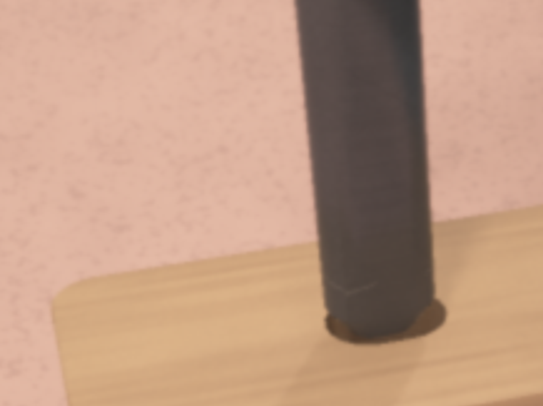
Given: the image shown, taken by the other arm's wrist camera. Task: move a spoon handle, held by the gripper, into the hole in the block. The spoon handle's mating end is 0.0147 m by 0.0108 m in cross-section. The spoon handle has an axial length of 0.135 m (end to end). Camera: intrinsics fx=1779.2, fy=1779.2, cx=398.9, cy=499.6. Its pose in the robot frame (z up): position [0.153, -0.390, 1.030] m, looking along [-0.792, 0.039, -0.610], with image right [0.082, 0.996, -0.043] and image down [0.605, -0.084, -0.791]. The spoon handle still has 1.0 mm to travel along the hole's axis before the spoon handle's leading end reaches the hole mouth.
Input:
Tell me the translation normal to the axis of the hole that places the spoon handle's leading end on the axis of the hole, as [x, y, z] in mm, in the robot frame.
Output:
[-2.8, 0.8, 0.0]
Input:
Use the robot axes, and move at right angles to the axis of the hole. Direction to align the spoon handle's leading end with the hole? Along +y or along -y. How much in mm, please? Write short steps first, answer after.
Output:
Move right ≈ 0.6 mm, along [0.05, 1.00, 0.00]
Move to the far side ≈ 2.8 mm, along [-1.00, 0.05, 0.00]
y: 0.6 × 1.0 + 2.8 × 0.05 = 0.7 mm
=> +y, 0.7 mm
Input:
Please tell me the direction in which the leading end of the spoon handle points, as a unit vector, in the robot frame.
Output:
[-0.03, 0.02, -1.00]
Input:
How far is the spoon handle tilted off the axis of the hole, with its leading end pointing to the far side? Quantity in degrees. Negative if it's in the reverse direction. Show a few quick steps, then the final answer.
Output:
If it were straight, the spoon handle would be seen about 58° from end-on
It's seen about 56° from end-on
Its upper end leans 58 - 56 = 2° to the near side, so its leading end points to the far side
=> 2
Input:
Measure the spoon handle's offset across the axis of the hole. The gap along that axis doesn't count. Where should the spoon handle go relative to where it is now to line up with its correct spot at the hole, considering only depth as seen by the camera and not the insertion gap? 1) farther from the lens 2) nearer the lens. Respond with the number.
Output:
1
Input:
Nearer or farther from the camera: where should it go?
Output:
farther
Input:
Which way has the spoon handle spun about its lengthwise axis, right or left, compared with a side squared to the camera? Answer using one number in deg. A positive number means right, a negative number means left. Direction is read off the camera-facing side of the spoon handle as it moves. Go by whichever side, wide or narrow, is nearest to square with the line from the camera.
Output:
11
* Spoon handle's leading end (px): (381,322)
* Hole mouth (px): (385,317)
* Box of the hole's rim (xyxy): [324, 290, 446, 345]
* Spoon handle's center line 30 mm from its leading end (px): (365,114)
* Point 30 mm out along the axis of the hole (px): (374,107)
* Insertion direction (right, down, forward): [0.04, 0.79, 0.61]
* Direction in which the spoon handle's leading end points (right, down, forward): [0.06, 0.77, 0.64]
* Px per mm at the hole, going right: 7.6
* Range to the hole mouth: 23.7 cm
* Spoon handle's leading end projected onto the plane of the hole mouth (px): (381,328)
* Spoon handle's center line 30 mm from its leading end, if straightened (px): (369,110)
